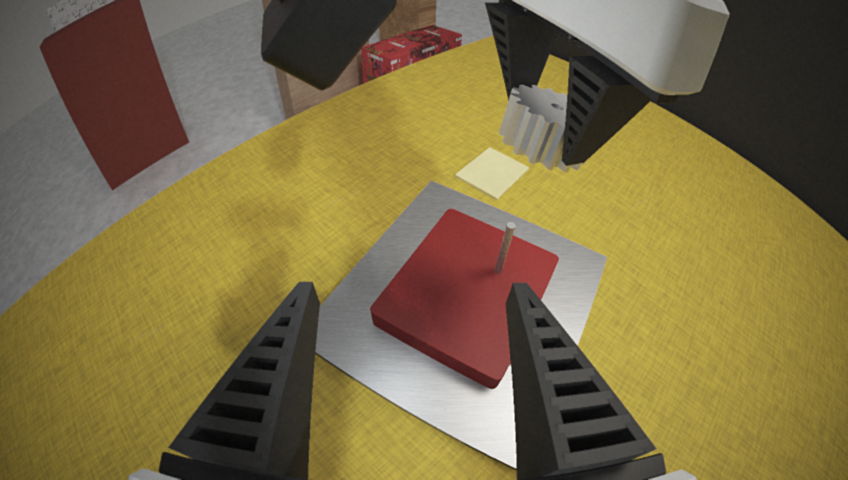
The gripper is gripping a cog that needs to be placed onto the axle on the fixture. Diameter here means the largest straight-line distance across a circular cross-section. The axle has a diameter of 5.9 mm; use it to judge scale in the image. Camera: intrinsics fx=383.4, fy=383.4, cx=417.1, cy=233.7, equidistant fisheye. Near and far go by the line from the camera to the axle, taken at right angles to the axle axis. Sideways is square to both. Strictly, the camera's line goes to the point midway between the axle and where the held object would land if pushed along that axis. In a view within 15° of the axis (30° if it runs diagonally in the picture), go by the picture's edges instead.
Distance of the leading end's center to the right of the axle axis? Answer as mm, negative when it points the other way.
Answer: 5.4

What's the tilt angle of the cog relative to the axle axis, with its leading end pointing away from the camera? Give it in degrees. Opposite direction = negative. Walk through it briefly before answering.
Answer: Leading end at (542, 144)
20 mm back along its center line: (555, 111)
If it were straight, that would be at (550, 111)
The difference has a component of 2.3 px further from the camera
At about 0.94 px/mm, that's 2.3 / 0.94 = 2.4 mm
Its top leans asin(2.4 / 20) = 7° that way, so its leading end points nearer to the camera
So: -7

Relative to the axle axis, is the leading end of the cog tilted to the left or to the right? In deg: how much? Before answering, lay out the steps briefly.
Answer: Leading end at (542, 144)
20 mm back along its center line: (555, 111)
If it were straight, that would be at (550, 111)
The difference has a component of 4.6 px to the right
At about 2.01 px/mm, that's 4.6 / 2.01 = 2.3 mm
Its top leans asin(2.3 / 20) = 7° that way, so its leading end points to the left
So: Left, 7°

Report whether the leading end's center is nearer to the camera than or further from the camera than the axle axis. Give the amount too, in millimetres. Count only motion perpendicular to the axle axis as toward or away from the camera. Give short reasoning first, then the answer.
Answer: Leading end at (542, 144), axle at (511, 225)
Gap along the axis ≈ 72.1 mm
Pushed straight on, it lands at (516, 234)
Its miss has a component of 7.4 px nearer to the camera
Scale that way ≈ 1.11 px/mm
Offset = 7.4 / 1.11 = 6.7 mm
So: Nearer, 6.7 mm
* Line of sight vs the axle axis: 44°
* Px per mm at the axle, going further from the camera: 1.1
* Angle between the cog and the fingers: 10°
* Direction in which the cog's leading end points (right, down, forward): [-0.16, 0.70, 0.70]
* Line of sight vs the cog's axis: 64°
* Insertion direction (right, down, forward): [-0.01, 0.65, 0.76]
